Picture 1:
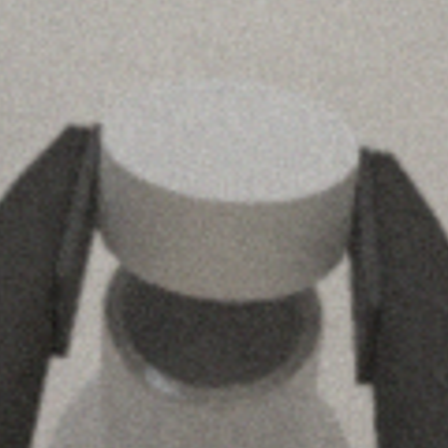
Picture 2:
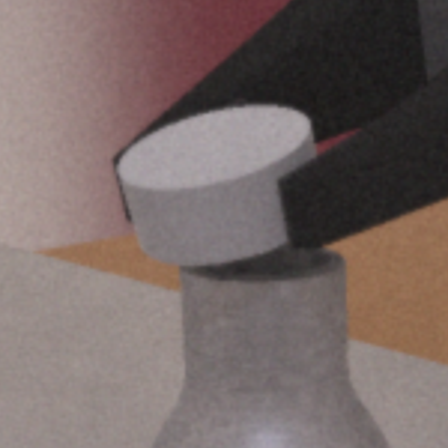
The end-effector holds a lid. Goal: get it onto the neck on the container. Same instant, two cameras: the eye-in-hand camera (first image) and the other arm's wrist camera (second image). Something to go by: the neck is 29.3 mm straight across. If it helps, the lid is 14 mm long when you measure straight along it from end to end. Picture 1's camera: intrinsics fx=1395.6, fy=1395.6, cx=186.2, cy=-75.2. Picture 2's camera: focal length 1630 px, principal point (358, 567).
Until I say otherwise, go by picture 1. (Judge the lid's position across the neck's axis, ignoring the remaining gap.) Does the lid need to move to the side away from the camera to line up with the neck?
No

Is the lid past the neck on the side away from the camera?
Yes

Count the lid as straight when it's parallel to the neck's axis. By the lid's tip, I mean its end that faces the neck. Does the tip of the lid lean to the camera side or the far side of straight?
It leans to the camera side, by 17°.

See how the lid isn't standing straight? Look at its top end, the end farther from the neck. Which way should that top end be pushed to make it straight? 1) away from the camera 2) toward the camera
2

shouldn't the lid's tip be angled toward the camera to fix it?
no
